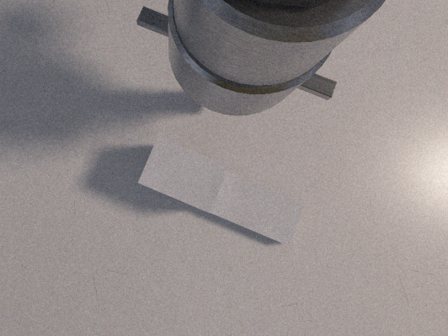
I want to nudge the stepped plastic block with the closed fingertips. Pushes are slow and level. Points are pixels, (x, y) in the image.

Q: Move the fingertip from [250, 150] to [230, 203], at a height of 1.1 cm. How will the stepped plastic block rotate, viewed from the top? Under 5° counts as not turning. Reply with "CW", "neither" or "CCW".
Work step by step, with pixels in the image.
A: In the image, it goes mostly down.
The center of mass is at [203, 184].
The push's line passes right of the center of mass.
Pushing down, right of the center of mass, turns it clockwise.
Answer: CW
